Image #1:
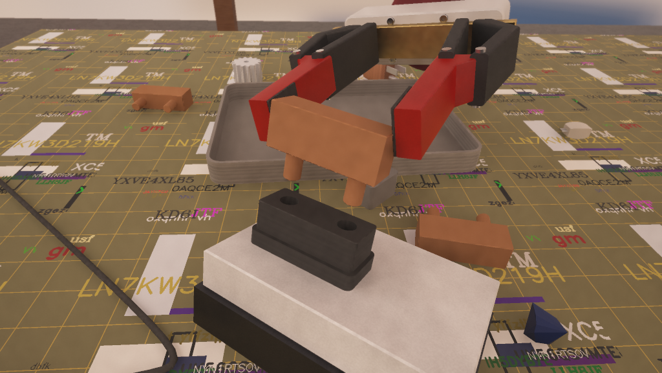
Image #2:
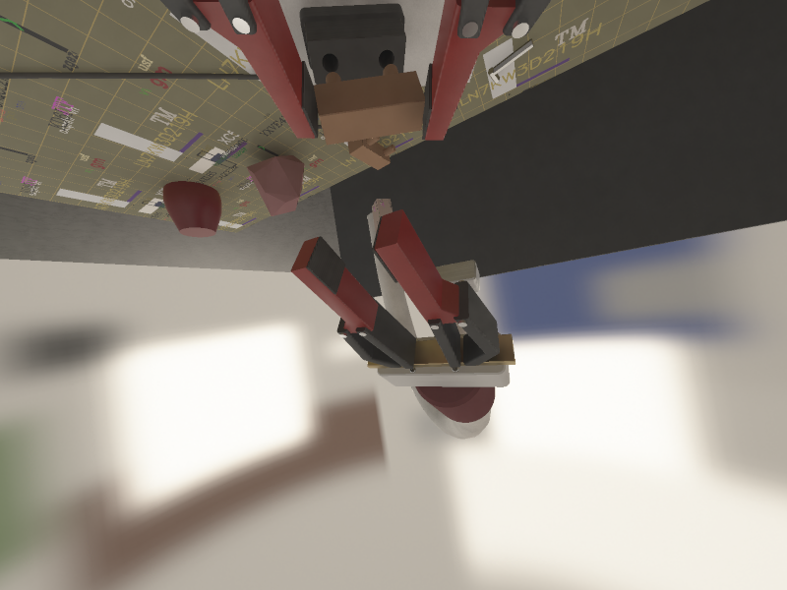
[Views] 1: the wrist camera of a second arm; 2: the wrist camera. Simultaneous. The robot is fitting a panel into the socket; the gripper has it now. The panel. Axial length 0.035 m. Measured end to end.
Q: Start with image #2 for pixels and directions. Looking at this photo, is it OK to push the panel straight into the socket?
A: Not yet. Twist the panel 2° clockwise, as seen from its back end. Then push it straight in.
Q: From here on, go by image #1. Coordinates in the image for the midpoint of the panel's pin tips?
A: (320, 189)
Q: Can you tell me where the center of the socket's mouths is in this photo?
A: (317, 212)
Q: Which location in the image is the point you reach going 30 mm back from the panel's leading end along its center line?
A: (333, 125)
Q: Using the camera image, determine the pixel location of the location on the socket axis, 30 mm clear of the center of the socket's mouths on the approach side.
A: (327, 151)
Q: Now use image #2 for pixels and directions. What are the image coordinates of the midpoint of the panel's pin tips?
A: (361, 75)
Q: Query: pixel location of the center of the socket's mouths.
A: (358, 61)
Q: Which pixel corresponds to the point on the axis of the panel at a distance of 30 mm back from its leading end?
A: (372, 116)
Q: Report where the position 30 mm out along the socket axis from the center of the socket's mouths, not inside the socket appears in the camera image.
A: (366, 99)
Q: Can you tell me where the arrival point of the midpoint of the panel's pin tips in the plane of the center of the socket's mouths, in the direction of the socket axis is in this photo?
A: (358, 61)
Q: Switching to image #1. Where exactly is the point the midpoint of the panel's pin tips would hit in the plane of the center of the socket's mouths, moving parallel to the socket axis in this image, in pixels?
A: (317, 212)
